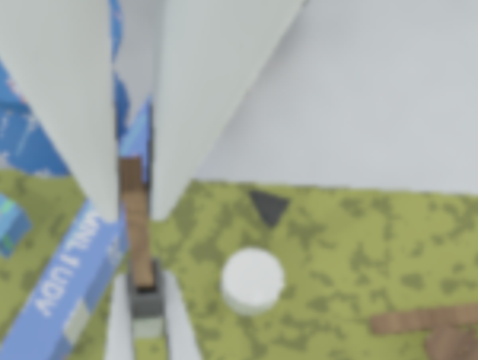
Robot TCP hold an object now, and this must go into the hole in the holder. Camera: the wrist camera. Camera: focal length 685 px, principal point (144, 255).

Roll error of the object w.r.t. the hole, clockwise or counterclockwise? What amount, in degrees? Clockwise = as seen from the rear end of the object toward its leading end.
Hard to tell from this view: somewhere between 18 deg clockwise and 10 deg counterclockwise. A closer look or another angle would help.

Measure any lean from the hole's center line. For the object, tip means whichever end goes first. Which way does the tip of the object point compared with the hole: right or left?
Right

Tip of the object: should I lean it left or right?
Left.

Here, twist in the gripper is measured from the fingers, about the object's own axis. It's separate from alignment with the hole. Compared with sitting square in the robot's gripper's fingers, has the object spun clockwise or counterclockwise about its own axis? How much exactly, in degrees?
Unclear from this view: probably between 9 deg clockwise and 19 deg counterclockwise. I'd look again from closer, or from another side.

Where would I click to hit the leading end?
(143, 271)

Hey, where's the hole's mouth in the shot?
(145, 278)

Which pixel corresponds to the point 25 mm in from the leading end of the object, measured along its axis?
(140, 247)

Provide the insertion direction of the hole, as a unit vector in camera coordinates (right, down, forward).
[0.00, 0.34, 0.94]

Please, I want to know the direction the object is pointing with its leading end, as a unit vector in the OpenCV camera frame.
[0.03, 0.32, 0.95]

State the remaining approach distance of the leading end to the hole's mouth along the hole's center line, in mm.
Can't tell exactly at this size: probably 0 to 16 mm. A closer look would settle it.

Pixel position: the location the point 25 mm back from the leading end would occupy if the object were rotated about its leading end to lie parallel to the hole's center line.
(143, 246)

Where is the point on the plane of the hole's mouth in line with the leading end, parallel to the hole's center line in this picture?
(143, 274)
